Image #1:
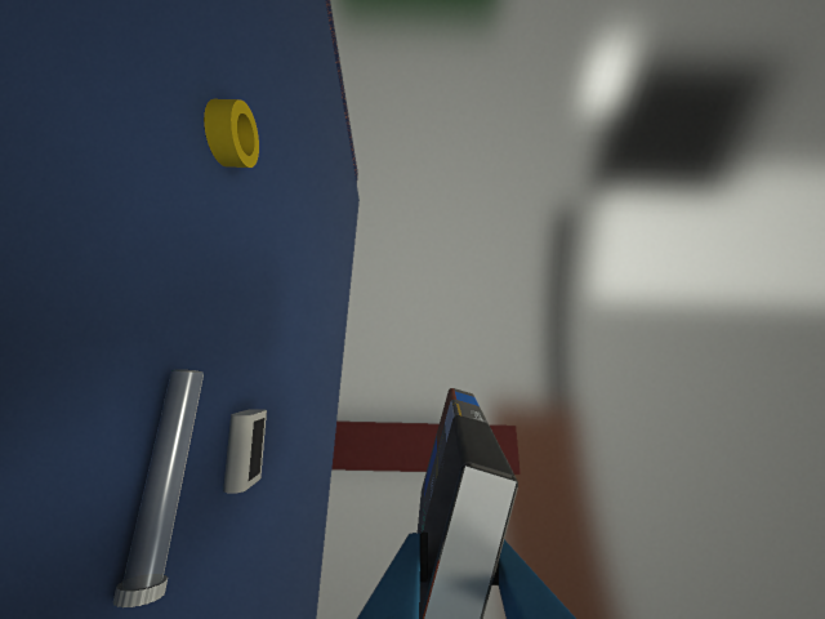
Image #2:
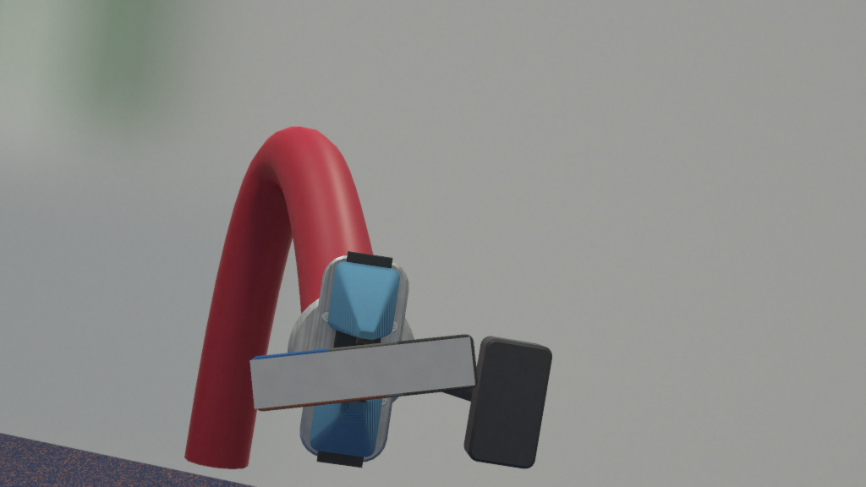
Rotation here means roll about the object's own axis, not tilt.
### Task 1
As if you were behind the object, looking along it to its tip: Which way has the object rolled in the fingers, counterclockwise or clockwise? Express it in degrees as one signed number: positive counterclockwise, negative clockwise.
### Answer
-14

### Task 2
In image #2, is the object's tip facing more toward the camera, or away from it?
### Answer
Toward
